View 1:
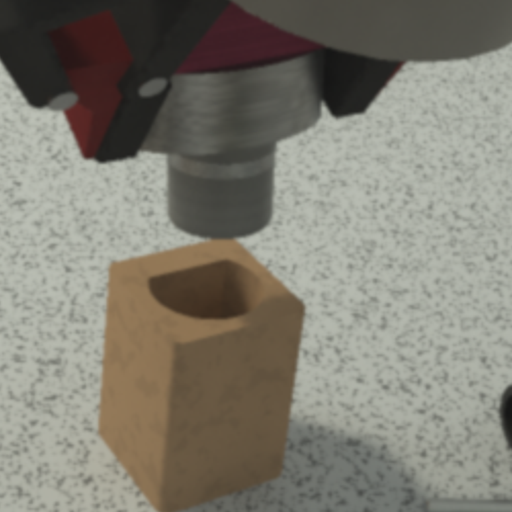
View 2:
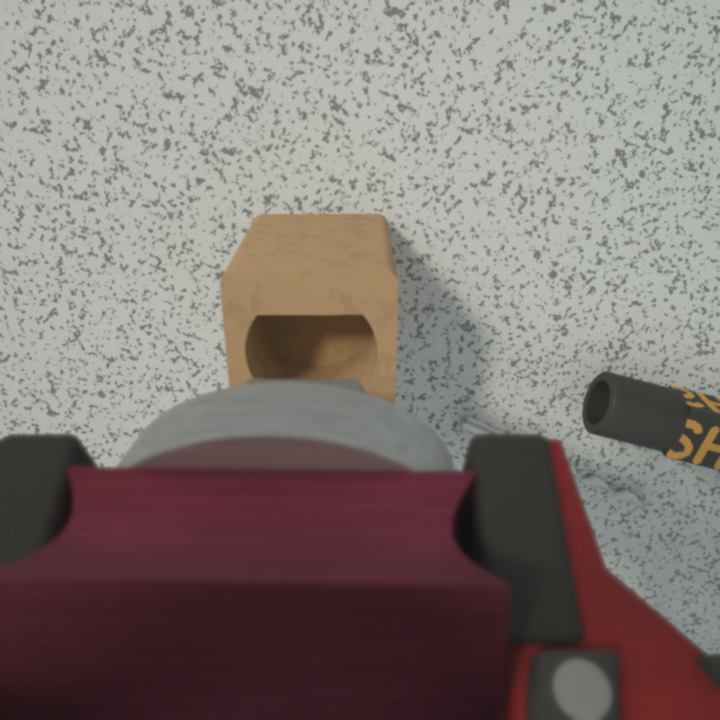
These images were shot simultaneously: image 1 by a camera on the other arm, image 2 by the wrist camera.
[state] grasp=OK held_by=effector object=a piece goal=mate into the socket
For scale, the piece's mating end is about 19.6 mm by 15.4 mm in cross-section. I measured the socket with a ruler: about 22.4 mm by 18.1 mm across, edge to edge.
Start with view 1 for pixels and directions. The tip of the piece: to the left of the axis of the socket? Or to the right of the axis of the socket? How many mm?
Right, 1 mm

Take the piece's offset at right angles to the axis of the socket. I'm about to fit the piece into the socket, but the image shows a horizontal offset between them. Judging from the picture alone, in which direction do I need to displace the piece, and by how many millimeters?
Left, 1 mm.

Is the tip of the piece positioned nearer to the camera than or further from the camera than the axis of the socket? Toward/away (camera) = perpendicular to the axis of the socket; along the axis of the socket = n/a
Nearer

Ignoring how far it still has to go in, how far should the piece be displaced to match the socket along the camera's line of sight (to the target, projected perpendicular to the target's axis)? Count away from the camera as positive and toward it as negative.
+2 mm

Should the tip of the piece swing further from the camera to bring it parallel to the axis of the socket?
Yes

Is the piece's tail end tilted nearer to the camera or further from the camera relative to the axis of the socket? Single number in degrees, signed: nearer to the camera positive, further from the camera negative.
-4
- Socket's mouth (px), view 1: x=206, y=286
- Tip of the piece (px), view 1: x=219, y=216
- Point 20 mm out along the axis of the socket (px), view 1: x=215, y=195
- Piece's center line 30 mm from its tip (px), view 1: x=223, y=63
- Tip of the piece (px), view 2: x=305, y=412
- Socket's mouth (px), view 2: x=311, y=353
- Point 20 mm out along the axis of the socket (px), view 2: x=303, y=411
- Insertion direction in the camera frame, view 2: [-0.01, -0.42, 0.91]
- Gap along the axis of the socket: 17 mm
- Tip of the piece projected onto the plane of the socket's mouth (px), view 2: x=311, y=364
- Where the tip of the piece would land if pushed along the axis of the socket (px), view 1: x=211, y=292
